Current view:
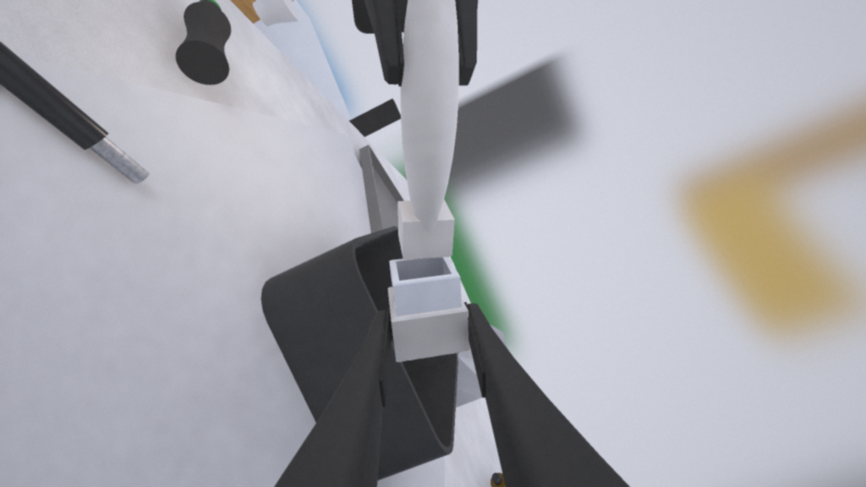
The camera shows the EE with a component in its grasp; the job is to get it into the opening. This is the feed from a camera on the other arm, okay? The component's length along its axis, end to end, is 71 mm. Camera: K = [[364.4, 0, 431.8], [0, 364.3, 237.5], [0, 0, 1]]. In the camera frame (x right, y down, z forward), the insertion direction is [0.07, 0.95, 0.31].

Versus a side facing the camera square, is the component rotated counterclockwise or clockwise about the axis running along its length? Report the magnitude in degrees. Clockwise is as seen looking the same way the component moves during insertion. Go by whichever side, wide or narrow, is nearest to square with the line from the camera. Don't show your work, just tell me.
counterclockwise, 10°
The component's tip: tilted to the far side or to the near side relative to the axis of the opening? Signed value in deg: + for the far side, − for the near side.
11
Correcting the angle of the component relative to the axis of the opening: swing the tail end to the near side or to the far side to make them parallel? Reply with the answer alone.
far side
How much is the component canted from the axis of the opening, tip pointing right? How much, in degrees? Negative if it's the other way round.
-5
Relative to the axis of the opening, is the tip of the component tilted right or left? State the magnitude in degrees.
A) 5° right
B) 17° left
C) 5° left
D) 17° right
C
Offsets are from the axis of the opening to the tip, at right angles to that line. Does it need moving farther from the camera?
No.
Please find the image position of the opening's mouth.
(422, 267)
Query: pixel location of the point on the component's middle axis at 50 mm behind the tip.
(428, 58)
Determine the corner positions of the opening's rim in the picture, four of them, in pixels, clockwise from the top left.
(395, 261), (442, 255), (451, 274), (399, 280)
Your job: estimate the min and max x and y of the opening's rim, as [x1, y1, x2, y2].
[395, 255, 451, 280]
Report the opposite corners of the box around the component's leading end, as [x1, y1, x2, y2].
[399, 234, 450, 259]
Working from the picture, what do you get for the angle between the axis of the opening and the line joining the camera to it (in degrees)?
67°
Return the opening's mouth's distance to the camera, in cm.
10.9 cm
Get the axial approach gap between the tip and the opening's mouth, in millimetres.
5.9 mm
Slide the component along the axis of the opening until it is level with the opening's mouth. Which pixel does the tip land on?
(425, 264)
